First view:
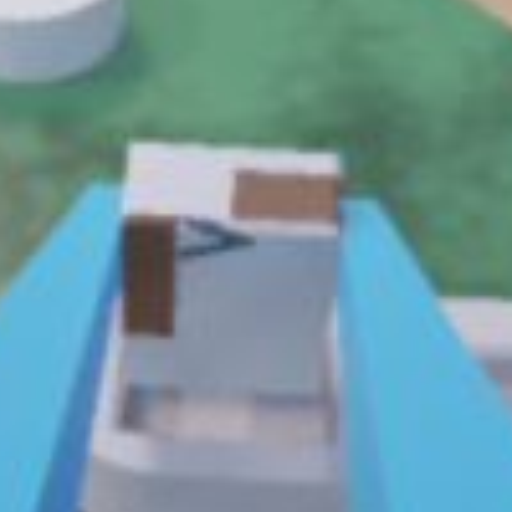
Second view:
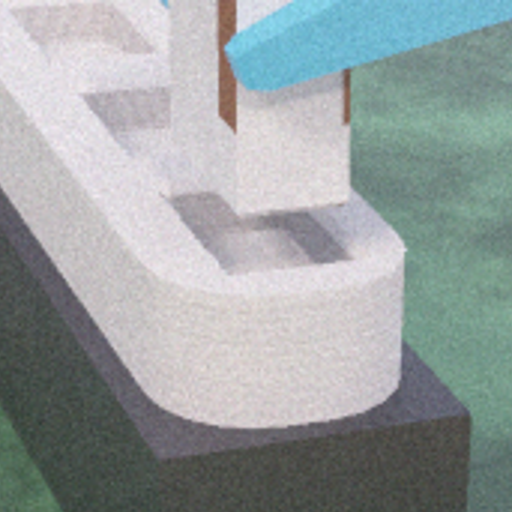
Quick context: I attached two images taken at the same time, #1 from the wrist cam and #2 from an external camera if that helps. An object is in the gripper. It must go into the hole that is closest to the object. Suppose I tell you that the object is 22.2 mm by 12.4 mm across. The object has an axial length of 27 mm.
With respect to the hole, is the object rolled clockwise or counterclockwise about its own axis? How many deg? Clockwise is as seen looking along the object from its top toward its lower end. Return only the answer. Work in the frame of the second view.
0 degrees
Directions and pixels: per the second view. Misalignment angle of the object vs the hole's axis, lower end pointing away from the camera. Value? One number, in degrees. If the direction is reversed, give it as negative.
0
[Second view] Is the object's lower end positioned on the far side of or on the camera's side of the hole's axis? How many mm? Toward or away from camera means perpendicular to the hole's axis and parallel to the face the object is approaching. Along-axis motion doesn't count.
0.9 mm to the camera's side
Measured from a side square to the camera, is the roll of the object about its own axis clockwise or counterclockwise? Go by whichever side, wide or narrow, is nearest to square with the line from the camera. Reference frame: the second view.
Counterclockwise
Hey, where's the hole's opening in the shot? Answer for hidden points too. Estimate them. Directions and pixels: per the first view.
(227, 386)
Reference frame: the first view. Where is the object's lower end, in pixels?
(223, 354)
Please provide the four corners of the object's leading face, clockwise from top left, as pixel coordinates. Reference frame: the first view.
(138, 314), (311, 325), (311, 394), (130, 383)
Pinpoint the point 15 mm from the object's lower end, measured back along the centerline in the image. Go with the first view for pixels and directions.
(229, 263)
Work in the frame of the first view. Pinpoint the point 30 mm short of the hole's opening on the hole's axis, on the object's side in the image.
(239, 201)
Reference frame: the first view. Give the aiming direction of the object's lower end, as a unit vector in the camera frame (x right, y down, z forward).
[-0.04, 0.83, 0.55]
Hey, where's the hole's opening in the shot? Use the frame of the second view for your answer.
(259, 220)
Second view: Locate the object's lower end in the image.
(257, 178)
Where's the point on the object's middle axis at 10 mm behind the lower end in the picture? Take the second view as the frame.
(257, 88)
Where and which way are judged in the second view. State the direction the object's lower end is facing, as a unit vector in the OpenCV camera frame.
[-0.07, 0.83, 0.56]
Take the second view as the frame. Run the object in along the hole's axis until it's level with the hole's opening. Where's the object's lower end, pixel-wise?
(257, 223)
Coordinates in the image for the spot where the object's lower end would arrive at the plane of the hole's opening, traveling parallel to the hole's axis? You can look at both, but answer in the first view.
(221, 382)
